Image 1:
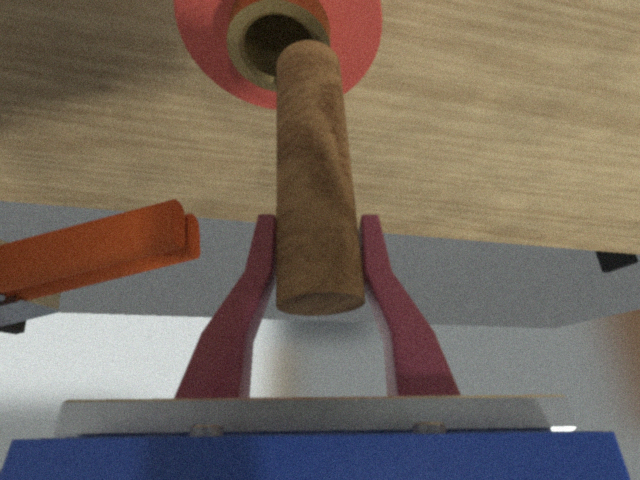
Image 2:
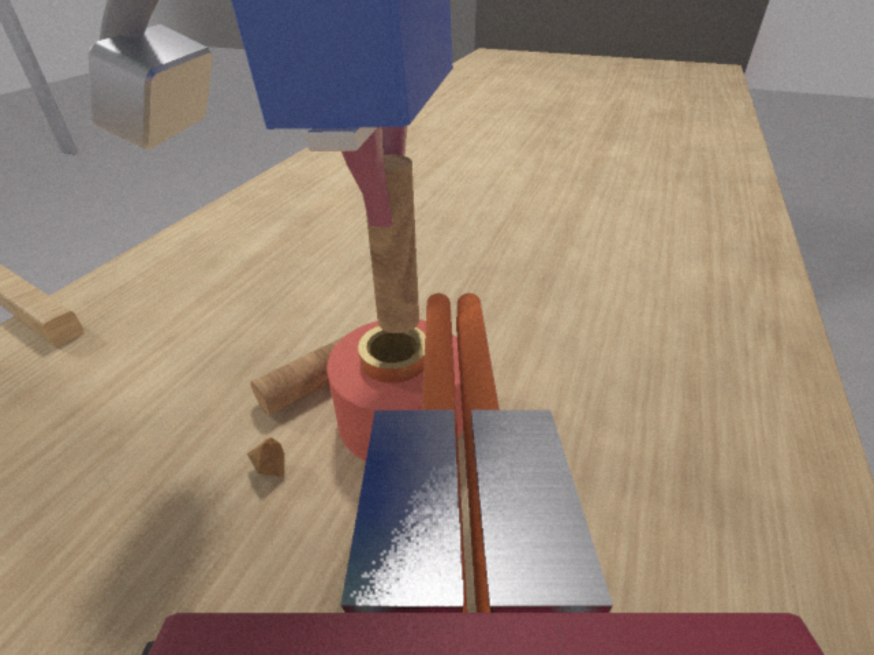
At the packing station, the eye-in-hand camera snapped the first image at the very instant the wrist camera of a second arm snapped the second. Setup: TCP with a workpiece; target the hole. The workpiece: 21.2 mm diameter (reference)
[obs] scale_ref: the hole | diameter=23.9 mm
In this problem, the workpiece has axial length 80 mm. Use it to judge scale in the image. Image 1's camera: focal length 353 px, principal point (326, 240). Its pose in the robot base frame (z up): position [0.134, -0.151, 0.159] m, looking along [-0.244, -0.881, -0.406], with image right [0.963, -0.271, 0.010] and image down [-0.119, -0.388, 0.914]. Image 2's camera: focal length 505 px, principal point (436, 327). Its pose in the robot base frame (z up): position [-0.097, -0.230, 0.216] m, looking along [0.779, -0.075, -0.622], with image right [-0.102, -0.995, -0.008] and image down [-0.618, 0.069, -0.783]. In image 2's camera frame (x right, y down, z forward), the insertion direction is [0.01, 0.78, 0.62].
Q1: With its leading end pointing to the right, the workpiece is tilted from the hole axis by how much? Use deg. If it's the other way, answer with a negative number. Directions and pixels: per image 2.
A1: 0
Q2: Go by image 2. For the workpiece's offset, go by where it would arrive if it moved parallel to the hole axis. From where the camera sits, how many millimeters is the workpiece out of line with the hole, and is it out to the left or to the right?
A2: 3.4 mm, to the right
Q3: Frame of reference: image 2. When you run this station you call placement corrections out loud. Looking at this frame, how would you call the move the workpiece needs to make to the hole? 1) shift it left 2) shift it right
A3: 1
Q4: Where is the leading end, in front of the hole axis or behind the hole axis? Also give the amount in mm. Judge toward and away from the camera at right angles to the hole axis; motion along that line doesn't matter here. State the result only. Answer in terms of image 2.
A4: behind, 9.3 mm
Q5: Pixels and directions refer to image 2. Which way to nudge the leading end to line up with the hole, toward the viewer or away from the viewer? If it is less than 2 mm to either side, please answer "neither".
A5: toward
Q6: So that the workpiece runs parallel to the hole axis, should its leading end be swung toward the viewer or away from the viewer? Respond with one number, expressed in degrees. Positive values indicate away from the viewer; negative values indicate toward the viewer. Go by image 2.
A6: 3
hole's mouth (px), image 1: (279, 52)
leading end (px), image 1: (308, 69)
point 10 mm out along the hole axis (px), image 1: (278, 73)
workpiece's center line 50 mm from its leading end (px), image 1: (315, 198)
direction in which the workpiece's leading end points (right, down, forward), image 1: [-0.06, -0.90, 0.42]
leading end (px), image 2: (398, 320)
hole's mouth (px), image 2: (393, 344)
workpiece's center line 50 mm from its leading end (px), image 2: (391, 229)
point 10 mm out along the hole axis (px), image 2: (392, 329)
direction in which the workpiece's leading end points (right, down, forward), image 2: [0.02, 0.81, 0.58]
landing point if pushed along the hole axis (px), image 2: (399, 332)
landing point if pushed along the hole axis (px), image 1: (308, 53)
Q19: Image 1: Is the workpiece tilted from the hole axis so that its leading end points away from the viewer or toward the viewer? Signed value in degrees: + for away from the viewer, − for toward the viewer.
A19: 1
